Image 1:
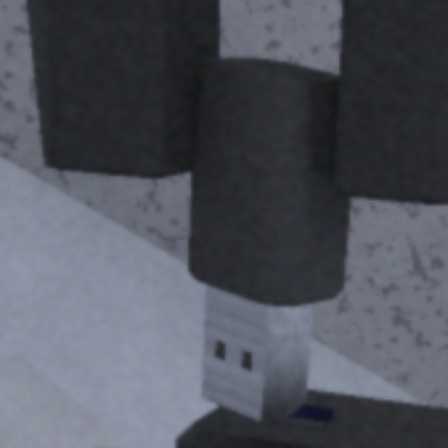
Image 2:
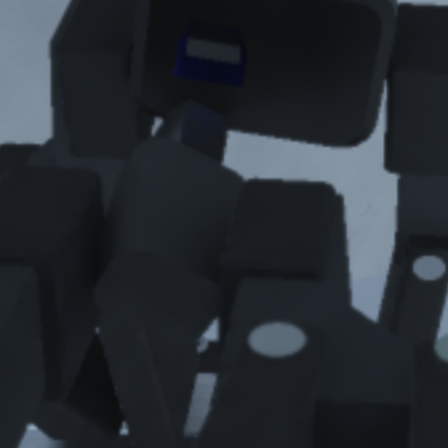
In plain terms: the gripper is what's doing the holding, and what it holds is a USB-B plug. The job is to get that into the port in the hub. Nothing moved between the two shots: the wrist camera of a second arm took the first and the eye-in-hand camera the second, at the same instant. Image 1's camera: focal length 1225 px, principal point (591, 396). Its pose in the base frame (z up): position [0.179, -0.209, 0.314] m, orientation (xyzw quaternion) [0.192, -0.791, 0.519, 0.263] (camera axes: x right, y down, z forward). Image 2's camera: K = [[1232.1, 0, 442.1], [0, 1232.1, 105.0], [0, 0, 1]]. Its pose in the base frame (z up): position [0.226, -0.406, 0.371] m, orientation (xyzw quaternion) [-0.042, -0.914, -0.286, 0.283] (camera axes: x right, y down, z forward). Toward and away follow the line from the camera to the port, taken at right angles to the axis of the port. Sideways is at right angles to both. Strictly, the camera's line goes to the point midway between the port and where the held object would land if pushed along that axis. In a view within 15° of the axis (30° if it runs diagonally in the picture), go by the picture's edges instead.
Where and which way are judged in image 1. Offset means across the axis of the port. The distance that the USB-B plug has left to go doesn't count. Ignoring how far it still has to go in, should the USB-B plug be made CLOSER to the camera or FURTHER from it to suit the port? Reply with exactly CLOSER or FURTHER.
FURTHER
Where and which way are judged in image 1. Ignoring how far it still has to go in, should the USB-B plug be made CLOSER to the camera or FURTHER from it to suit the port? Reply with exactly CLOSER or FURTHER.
FURTHER
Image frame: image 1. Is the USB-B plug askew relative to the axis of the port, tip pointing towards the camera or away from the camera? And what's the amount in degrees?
Away, 4.8 deg
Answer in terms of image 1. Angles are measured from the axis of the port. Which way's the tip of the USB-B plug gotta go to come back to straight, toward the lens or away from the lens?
Toward
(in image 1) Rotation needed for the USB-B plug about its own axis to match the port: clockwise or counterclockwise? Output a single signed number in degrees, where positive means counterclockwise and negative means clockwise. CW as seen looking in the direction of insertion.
23.4
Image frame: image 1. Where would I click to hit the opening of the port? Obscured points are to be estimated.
(295, 414)
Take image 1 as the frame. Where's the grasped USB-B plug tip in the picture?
(258, 403)
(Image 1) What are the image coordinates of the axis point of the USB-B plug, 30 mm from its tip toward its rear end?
(277, 91)
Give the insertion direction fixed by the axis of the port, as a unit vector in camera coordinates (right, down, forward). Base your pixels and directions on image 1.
[-0.10, 0.96, 0.26]
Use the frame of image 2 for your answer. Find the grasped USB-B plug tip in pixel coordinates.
(195, 130)
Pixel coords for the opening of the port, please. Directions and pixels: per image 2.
(212, 53)
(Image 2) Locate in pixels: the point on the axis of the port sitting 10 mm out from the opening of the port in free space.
(199, 88)
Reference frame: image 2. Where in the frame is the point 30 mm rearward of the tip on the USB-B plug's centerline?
(162, 284)
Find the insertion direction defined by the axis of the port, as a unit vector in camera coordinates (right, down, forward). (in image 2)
[-0.02, -0.43, 0.90]
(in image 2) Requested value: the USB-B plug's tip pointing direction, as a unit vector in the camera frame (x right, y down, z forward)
[-0.06, -0.50, 0.86]
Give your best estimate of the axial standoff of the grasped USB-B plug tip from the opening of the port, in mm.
3 mm
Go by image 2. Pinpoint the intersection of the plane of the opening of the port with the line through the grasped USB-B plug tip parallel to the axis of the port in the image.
(199, 117)
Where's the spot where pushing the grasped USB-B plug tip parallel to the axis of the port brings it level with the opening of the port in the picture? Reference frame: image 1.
(257, 437)
